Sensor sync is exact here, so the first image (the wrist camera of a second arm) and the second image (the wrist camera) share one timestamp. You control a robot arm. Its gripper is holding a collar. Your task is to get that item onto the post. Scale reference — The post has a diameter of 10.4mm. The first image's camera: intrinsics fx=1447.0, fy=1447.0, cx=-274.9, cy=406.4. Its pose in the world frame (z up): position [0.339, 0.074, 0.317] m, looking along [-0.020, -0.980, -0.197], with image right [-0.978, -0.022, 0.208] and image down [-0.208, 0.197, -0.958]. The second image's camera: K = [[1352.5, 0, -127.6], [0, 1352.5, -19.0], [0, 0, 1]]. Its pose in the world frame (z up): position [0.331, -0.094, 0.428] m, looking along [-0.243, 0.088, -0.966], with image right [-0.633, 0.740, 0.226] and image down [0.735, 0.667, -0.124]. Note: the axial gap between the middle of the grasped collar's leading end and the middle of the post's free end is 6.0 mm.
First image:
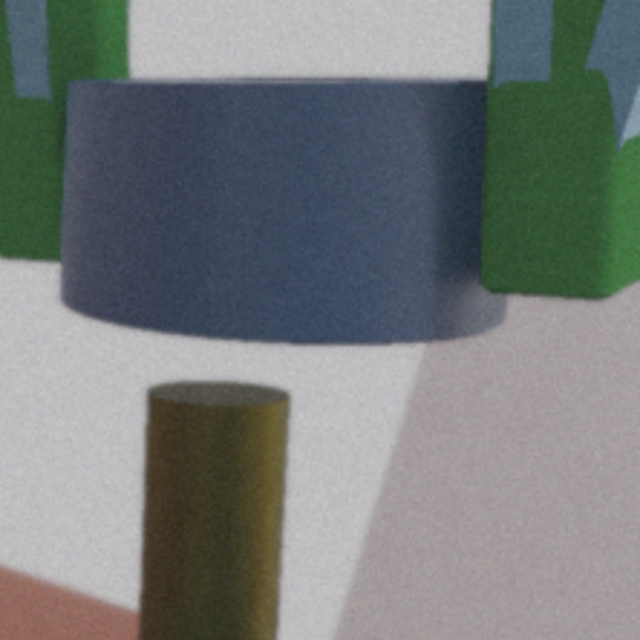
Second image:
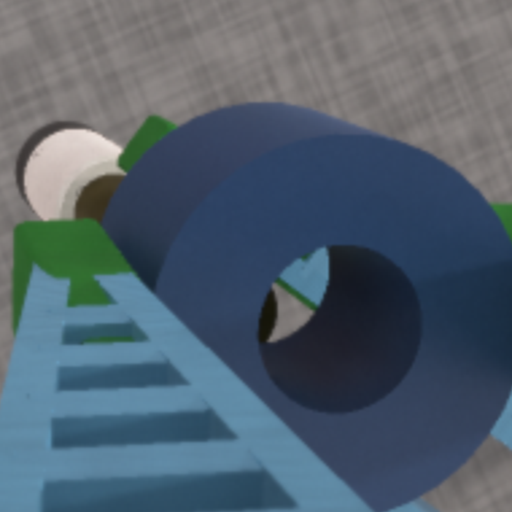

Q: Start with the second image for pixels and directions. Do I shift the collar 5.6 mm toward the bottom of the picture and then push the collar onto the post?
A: No. Tilt the collar's rear end 2.1 degrees to the left, pivoting on its leading end. Then make that move, and guide it straight on.
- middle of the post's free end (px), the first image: (217, 392)
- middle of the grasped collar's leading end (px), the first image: (271, 307)
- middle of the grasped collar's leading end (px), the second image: (257, 271)
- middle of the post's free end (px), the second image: (225, 311)
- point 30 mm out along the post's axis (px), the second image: (357, 427)
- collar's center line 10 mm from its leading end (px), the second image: (303, 303)
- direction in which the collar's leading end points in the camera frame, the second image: [-0.11, -0.06, 0.99]
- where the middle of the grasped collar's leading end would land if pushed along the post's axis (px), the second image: (235, 255)
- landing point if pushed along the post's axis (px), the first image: (267, 383)
